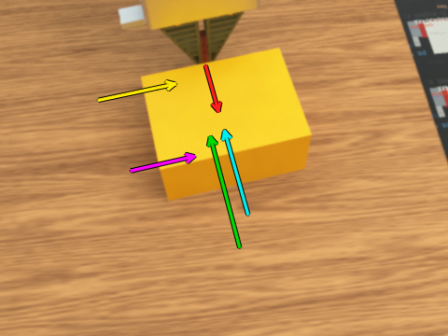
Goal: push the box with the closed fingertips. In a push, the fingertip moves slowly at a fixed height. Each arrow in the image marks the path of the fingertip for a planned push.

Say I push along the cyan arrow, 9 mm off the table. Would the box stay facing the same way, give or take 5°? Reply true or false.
true
